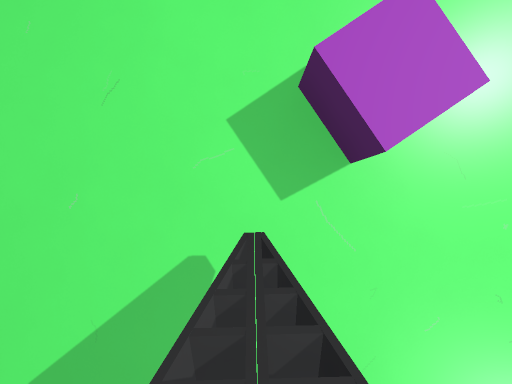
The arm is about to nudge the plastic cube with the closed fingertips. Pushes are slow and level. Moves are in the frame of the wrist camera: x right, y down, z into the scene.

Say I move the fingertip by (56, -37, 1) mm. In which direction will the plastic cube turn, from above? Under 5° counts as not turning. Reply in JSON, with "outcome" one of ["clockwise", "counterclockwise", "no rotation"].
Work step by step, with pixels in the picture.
The push goes from (254, 244) to (394, 149).
In the picture, it goes mostly right.
The center of mass is at (379, 84). Projected to the push's height, it's at (387, 76).
The push's line passes below the center of mass.
Pushing right, below the center of mass, turns it counterclockwise.
Answer: {"outcome": "counterclockwise"}
